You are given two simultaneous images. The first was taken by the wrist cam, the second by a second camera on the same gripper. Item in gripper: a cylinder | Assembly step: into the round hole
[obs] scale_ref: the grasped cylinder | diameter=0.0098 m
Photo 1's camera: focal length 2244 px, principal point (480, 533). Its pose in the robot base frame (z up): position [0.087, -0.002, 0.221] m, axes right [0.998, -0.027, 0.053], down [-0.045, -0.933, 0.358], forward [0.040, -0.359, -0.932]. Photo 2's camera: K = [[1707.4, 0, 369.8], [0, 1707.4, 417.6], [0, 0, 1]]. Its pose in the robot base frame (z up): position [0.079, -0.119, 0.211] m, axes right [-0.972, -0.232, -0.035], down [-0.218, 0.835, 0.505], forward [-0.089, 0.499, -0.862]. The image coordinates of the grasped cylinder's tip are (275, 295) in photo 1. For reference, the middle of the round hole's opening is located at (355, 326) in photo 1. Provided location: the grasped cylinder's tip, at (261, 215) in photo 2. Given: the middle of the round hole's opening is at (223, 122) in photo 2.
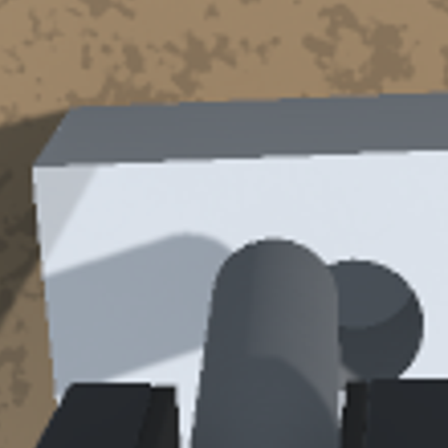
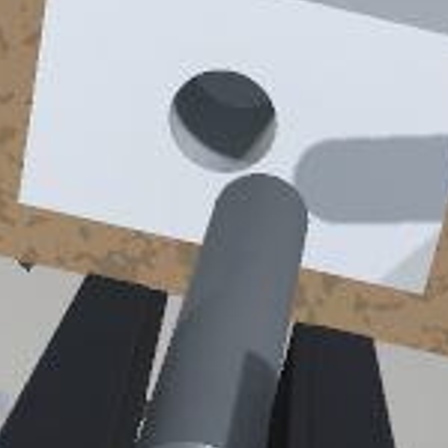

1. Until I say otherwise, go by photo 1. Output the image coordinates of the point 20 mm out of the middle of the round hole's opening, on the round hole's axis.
(356, 399)

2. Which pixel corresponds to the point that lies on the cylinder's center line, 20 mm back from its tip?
(270, 379)

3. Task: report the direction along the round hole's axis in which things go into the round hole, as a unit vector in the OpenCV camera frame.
[-0.05, -0.36, 0.93]

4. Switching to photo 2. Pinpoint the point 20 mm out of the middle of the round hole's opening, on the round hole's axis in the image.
(200, 197)

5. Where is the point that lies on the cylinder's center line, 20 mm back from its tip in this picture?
(241, 295)

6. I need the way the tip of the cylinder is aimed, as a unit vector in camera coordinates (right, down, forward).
[0.04, -0.47, 0.88]

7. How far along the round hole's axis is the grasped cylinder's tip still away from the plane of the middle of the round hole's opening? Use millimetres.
9.1 mm

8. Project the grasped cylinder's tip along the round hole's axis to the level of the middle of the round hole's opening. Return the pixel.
(269, 181)

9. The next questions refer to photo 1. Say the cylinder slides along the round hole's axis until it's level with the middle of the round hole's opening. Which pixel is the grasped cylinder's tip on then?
(278, 267)

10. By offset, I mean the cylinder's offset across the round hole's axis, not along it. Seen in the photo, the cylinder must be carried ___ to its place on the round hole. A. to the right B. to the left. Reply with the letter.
A

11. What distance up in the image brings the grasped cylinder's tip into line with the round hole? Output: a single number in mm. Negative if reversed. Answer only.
-5.1

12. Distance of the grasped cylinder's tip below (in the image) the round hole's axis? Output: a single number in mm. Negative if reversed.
-5.1

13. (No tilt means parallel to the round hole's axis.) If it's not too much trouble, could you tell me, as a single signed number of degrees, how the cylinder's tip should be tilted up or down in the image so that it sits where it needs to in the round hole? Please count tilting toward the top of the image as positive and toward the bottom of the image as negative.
-2°

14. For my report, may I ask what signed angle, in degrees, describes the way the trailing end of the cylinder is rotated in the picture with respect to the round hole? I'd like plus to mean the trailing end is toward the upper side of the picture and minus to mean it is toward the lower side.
-2°
